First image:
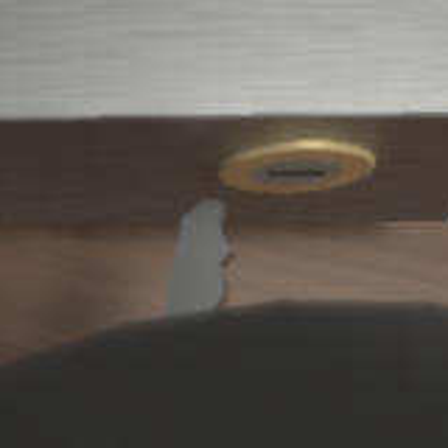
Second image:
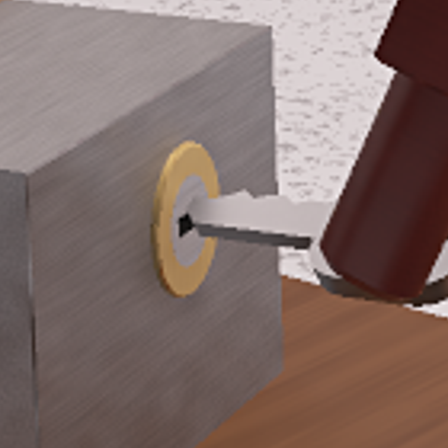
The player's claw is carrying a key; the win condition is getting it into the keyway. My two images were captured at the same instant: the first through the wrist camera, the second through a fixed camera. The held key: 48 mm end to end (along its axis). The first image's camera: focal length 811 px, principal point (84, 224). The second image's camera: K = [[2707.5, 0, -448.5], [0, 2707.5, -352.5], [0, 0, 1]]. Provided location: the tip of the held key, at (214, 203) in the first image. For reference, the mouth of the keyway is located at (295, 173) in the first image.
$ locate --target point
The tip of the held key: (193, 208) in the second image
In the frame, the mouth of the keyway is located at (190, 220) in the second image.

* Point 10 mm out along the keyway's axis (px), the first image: (298, 234)
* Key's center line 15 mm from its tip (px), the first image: (198, 299)
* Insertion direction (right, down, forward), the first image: [0.00, -0.97, 0.23]
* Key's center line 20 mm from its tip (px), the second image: (307, 223)
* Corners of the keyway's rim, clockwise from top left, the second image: (177, 218), (201, 202), (202, 222), (178, 238)
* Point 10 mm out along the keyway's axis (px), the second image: (250, 229)
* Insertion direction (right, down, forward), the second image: [-0.80, -0.02, 0.60]
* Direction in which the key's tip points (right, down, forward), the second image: [-0.65, 0.05, 0.75]
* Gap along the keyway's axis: 6.8 mm
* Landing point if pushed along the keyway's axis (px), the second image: (151, 202)
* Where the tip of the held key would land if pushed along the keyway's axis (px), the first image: (213, 160)
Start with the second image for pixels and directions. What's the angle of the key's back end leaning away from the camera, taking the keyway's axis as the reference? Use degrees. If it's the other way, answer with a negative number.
-13
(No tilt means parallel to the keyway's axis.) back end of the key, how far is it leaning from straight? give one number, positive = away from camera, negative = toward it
-13°
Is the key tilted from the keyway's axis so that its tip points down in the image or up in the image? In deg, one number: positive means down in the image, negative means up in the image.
1
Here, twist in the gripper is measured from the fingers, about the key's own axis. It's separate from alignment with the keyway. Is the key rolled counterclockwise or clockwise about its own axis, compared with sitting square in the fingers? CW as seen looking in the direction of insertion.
Counterclockwise
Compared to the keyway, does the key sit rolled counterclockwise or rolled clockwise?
Counterclockwise
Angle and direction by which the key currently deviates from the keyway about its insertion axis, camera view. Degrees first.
24° counterclockwise
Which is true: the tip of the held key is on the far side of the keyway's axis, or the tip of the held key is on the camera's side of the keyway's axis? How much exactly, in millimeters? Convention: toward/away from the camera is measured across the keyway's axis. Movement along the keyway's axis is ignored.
Camera's side, 15.3 mm
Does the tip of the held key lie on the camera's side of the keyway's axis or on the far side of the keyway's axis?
Camera's side
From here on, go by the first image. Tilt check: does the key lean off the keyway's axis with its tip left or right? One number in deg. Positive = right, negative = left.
10
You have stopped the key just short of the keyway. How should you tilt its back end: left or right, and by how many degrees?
Right, 10°
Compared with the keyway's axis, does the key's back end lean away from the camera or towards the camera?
Towards
